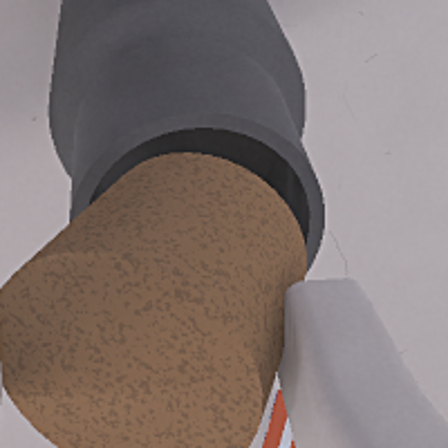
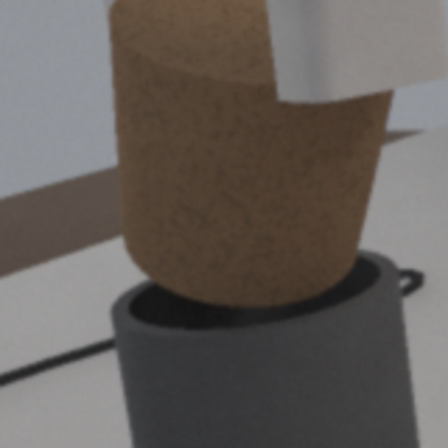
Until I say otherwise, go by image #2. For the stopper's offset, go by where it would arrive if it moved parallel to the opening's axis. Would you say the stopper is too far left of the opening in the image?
Yes
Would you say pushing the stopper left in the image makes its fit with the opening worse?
Yes
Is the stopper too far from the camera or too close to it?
Too close to the camera, by 1 mm.
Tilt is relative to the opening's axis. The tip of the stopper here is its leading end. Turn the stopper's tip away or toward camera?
toward
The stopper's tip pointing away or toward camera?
away
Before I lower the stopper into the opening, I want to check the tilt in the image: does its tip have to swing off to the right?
Yes
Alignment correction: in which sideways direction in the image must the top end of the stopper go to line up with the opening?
Left
